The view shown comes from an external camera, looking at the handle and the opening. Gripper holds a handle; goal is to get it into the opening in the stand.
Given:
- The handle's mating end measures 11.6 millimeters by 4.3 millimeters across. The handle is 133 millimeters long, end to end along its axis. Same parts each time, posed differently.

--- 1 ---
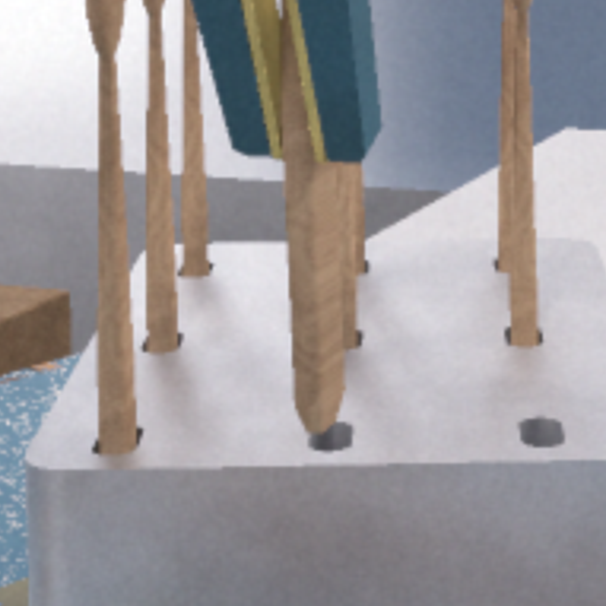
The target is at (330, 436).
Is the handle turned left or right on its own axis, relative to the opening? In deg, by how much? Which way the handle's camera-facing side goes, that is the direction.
18.6 degrees left

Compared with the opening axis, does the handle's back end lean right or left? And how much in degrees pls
1.6 degrees left

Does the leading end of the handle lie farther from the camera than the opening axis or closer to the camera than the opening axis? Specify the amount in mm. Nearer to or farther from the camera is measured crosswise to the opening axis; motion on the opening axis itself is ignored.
15.8 mm closer

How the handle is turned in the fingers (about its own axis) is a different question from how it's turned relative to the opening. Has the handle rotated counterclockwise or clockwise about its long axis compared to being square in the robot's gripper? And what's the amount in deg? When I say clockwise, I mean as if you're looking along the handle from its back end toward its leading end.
0.0 degrees

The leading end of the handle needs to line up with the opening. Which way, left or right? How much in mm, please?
1.3 mm right

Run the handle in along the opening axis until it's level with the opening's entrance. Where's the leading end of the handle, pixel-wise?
(322, 472)

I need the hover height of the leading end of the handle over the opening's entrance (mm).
6.7

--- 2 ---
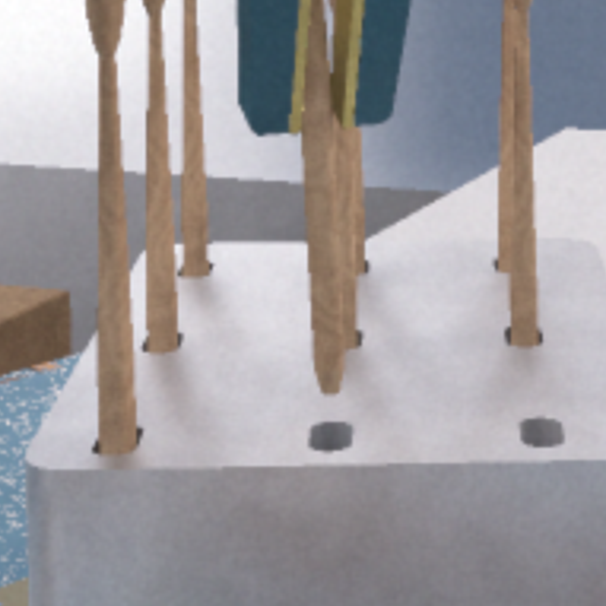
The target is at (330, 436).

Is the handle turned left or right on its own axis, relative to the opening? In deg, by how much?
1.3 degrees right

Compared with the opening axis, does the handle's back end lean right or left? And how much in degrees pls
2.1 degrees left

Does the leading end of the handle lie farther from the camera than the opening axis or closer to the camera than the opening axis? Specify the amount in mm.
5.1 mm closer

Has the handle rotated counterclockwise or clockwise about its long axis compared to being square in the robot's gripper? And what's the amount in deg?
17.6 degrees clockwise

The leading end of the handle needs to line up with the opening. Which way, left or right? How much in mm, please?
0.2 mm left

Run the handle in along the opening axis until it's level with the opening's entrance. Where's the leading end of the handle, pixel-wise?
(332, 447)

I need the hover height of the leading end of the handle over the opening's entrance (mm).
8.8

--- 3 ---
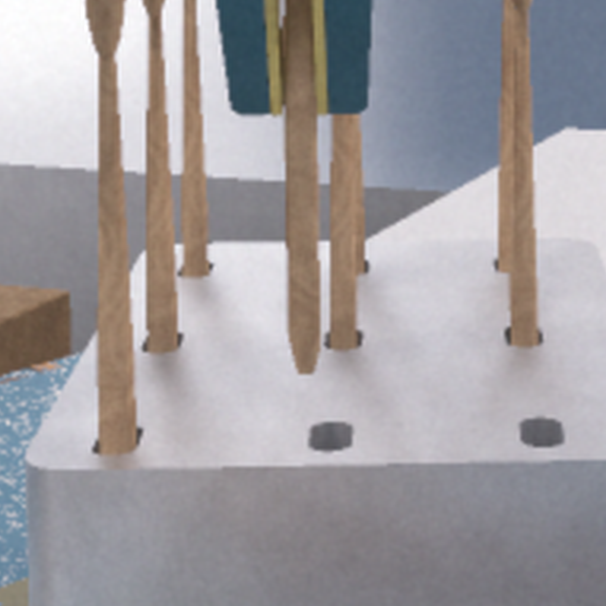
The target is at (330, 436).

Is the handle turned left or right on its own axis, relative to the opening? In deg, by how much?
7.1 degrees right

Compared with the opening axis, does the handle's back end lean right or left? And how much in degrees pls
0.0 degrees

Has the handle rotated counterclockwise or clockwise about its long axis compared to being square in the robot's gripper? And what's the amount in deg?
7.1 degrees counterclockwise

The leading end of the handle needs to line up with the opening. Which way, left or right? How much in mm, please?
3.6 mm right

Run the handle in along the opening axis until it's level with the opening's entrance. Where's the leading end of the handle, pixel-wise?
(305, 436)

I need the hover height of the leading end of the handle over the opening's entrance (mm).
10.4

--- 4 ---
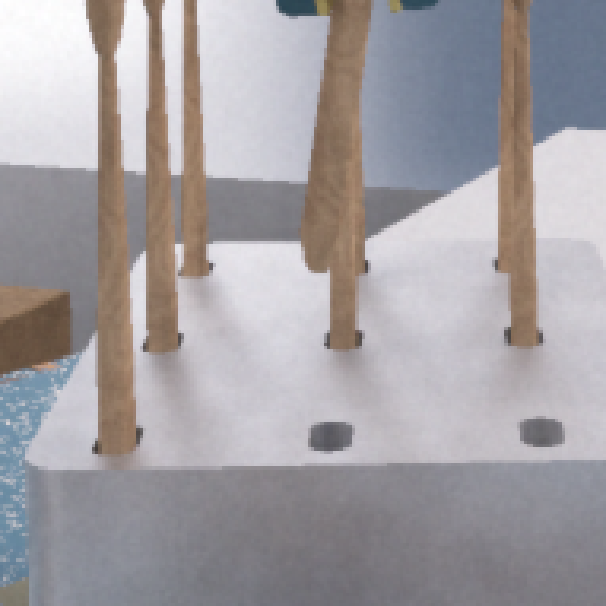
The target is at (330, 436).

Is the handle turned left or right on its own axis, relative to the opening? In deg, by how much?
12.6 degrees right

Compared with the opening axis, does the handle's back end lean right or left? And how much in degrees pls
8.7 degrees right

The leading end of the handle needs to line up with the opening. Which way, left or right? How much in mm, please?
1.9 mm right

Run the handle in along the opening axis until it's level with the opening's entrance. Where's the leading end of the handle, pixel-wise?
(318, 436)

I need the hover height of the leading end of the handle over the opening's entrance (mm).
25.4

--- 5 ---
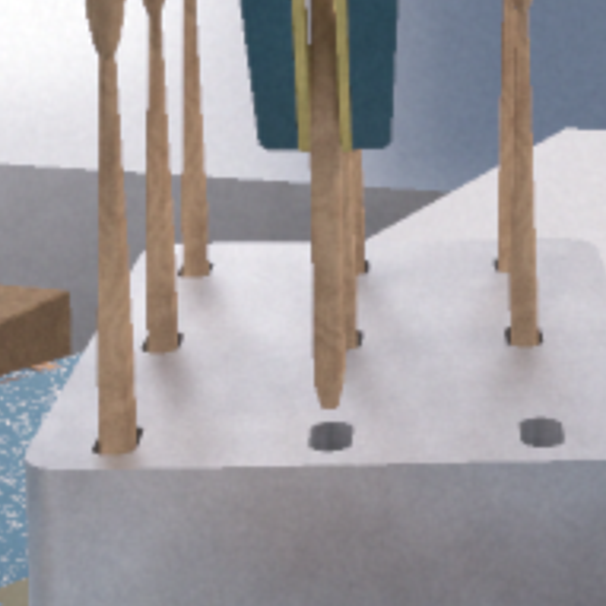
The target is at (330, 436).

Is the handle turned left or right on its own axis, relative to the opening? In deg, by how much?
0.0 degrees

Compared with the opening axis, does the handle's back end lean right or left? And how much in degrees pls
0.0 degrees

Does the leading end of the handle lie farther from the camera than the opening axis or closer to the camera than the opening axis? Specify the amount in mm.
0.0 mm

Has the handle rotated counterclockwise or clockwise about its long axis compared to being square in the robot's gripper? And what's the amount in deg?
0.0 degrees

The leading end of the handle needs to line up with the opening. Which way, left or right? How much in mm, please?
0.0 mm

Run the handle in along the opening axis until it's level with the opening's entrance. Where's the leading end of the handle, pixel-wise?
(330, 436)

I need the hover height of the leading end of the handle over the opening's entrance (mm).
5.1
